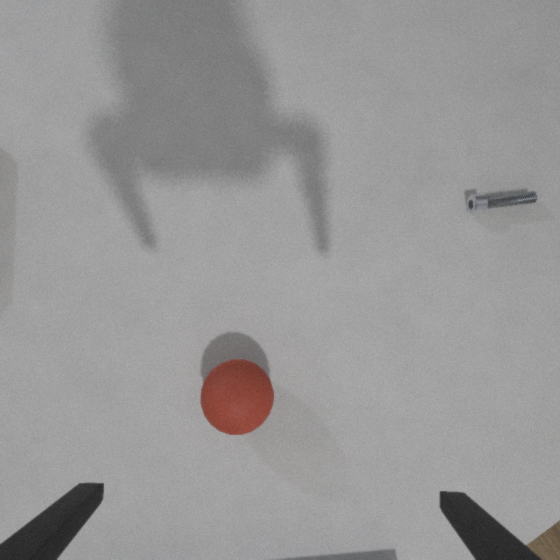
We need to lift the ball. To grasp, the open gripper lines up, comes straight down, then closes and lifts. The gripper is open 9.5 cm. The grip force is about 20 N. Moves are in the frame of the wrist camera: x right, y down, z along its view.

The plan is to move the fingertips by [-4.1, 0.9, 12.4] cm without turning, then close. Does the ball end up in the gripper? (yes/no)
yes

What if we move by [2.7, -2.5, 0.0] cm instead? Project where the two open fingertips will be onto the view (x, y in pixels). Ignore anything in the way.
[198, 401] and [533, 410]
